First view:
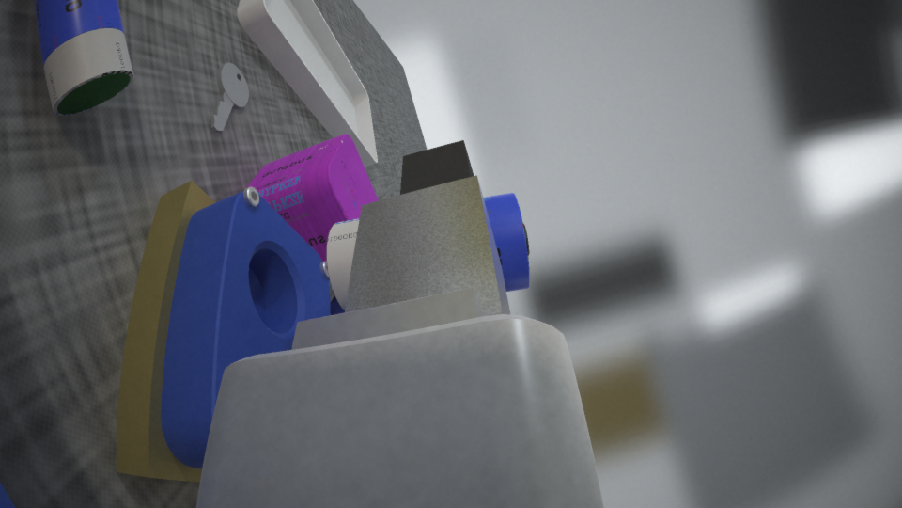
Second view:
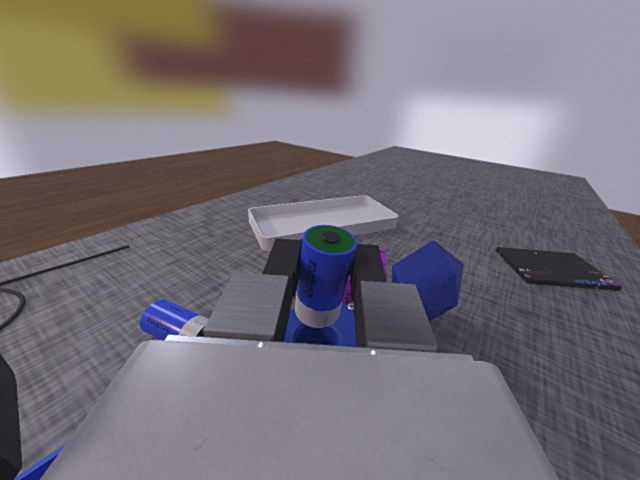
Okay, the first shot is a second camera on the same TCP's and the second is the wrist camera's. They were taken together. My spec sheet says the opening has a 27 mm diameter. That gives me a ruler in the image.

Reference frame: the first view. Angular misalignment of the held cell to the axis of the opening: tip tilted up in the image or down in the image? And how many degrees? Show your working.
Tip at (344, 267)
50 mm back along its center line: (521, 240)
If it were straight, that would be at (517, 221)
The difference has a component of 19.6 px down in the image
At about 3.74 px/mm, that's 19.6 / 3.74 = 5.2 mm
Its tail end leans asin(5.2 / 50) = 6° that way, so its tip points up in the image
Answer: Up, 6°
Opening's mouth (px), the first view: (279, 289)
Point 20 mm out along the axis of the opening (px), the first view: (335, 274)
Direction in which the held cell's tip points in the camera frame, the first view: [-0.98, 0.15, 0.09]
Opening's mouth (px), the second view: (317, 337)
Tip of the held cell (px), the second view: (317, 309)
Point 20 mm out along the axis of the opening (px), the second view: (319, 314)
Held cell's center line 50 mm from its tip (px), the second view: (330, 238)
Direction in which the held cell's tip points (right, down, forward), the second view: [-0.15, 0.83, 0.54]
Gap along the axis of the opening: 23.6 mm
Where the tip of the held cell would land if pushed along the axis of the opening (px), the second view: (315, 337)
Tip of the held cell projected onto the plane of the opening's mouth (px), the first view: (277, 286)
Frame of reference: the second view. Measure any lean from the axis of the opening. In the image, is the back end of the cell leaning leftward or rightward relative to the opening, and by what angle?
Rightward, 5°
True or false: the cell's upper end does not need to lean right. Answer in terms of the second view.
true
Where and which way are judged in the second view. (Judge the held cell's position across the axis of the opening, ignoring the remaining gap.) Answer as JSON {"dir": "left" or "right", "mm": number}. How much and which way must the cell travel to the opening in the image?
{"dir": "right", "mm": 1.3}
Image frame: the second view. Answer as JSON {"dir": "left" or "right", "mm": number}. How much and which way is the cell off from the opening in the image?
{"dir": "left", "mm": 1.3}
